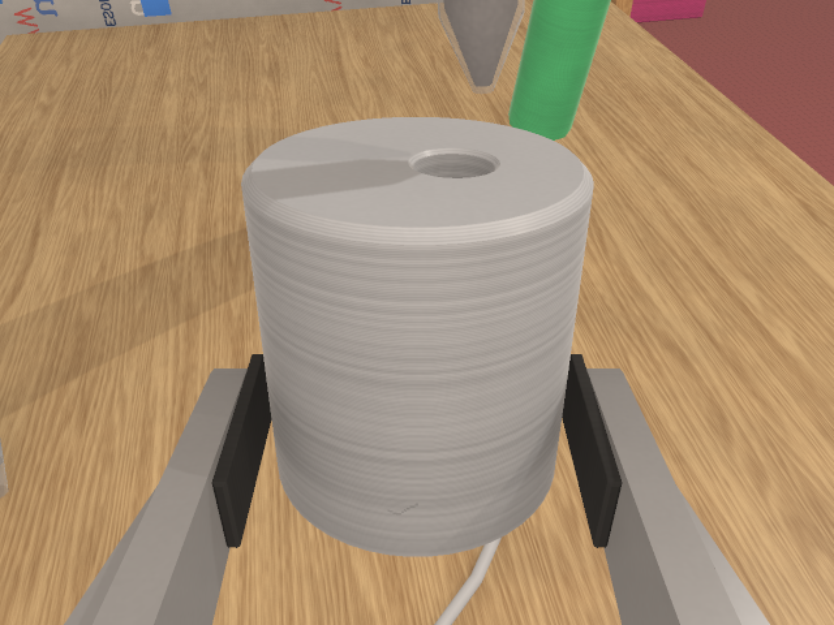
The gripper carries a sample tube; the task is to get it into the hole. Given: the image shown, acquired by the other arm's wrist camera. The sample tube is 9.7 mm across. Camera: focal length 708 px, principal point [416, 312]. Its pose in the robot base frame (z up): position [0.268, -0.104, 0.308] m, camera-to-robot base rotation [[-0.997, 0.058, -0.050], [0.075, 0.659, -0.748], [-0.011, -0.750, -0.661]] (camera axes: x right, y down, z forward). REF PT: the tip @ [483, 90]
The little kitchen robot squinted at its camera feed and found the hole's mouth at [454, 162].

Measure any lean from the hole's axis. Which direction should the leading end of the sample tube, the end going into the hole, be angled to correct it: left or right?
left

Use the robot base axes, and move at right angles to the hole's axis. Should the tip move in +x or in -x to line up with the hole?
+x

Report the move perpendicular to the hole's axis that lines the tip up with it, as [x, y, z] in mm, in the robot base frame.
[3.3, 0.6, 0.2]

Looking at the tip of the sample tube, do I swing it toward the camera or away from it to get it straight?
Toward

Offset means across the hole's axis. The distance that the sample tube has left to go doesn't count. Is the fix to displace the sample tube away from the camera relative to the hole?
No

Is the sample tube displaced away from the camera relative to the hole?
Yes

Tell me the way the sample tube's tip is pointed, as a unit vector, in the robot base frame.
[-0.06, 0.13, -0.99]

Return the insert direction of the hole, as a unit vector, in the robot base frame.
[0.03, 0.19, -0.98]

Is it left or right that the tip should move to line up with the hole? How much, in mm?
left, 3.2 mm

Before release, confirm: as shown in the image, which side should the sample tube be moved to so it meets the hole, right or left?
Left
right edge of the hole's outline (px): [495, 163]
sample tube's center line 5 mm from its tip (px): [482, 47]
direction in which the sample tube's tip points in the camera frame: [0.08, 0.82, 0.56]
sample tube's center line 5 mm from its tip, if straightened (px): [485, 47]
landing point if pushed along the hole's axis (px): [479, 159]
